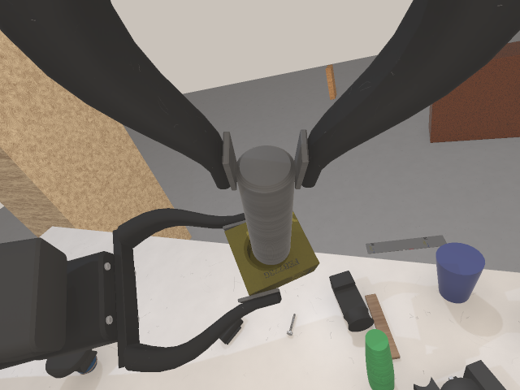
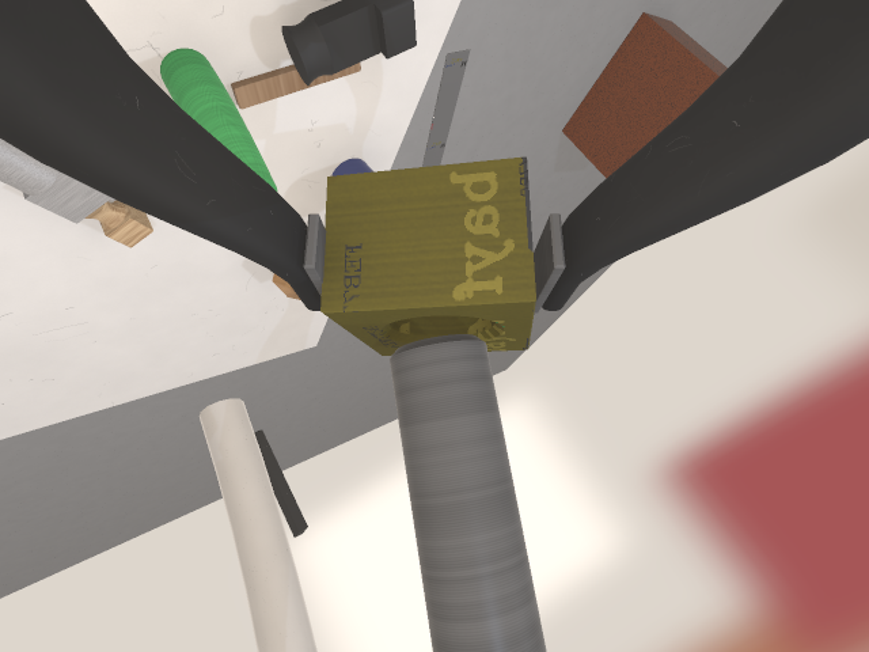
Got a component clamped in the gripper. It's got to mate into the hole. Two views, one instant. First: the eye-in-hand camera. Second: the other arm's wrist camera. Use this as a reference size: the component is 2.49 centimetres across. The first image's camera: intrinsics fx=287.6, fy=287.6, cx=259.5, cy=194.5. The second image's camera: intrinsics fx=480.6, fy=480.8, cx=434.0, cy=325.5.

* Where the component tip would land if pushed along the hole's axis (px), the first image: (271, 248)
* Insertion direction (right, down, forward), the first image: [0.05, 0.41, 0.91]
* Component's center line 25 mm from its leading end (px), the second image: (453, 444)
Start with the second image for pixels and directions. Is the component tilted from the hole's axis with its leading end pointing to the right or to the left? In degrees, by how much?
9° left
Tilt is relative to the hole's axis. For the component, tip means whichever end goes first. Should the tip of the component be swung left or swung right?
It should be swung right.
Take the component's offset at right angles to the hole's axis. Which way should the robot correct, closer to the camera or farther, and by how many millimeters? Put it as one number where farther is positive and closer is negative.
-2.7 mm
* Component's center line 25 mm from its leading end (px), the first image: (269, 230)
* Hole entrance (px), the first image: (266, 247)
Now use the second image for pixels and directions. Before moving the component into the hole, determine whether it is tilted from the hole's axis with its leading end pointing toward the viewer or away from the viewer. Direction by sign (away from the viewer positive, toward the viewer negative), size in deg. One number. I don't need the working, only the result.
-2
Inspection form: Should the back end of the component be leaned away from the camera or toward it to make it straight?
The back end should be leaned 2° toward the camera.
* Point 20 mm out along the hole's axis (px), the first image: (265, 239)
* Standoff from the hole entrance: 2.7 mm
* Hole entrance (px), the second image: (442, 332)
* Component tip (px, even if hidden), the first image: (271, 247)
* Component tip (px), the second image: (436, 345)
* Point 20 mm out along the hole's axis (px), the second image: (443, 412)
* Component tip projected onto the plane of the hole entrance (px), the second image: (436, 334)
